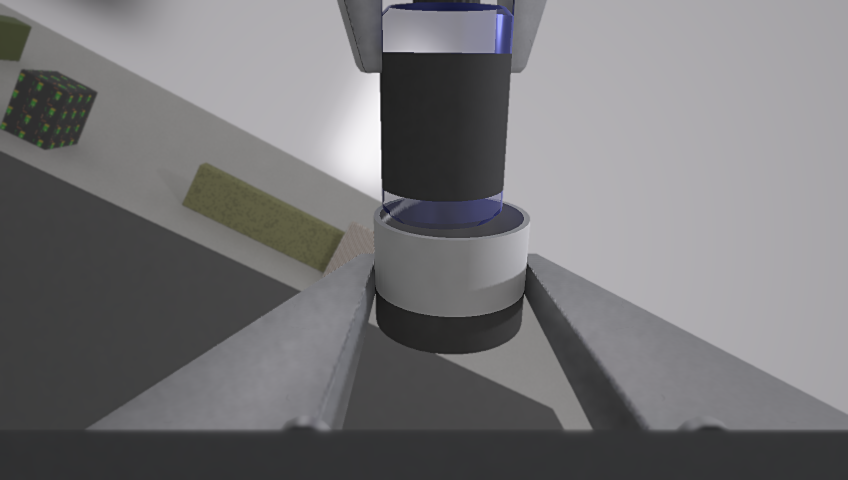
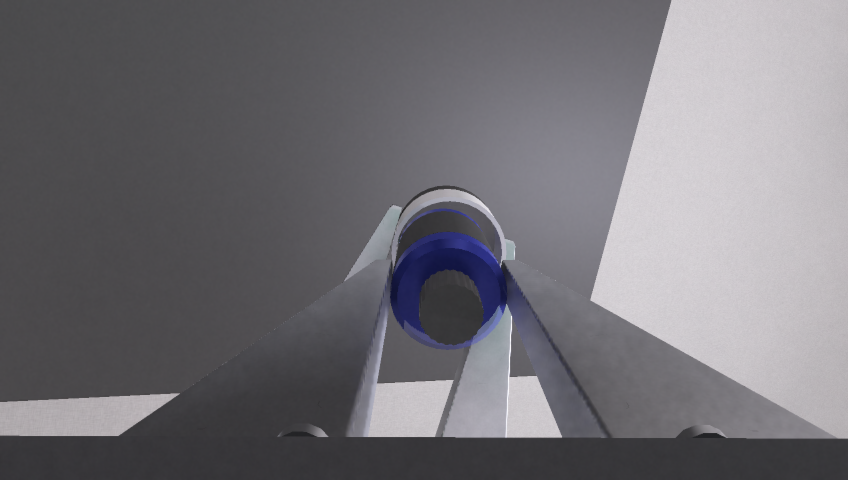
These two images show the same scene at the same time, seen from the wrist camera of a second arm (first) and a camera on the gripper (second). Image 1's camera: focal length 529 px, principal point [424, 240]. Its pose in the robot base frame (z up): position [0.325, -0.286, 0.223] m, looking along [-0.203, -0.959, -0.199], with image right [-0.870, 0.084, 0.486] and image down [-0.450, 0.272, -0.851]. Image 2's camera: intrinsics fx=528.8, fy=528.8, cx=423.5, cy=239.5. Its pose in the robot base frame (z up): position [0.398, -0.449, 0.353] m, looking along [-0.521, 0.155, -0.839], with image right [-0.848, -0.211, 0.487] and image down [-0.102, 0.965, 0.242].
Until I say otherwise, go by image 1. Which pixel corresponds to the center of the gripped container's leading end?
[441, 212]
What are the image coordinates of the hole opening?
[451, 214]
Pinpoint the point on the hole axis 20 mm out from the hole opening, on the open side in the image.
[453, 135]
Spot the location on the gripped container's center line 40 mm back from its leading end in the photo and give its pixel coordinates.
[445, 47]
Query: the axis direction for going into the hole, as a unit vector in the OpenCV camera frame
[-0.01, 0.94, 0.34]
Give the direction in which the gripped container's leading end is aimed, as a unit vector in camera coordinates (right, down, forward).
[-0.01, 0.94, 0.34]
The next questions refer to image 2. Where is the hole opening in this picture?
[449, 253]
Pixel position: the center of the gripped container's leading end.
[442, 251]
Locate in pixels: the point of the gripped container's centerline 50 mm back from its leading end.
[449, 300]
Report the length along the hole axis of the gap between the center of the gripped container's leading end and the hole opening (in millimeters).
0 mm
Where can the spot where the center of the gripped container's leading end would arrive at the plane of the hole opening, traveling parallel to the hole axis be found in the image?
[442, 250]
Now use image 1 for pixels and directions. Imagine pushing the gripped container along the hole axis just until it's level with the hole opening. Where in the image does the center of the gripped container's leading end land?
[441, 213]
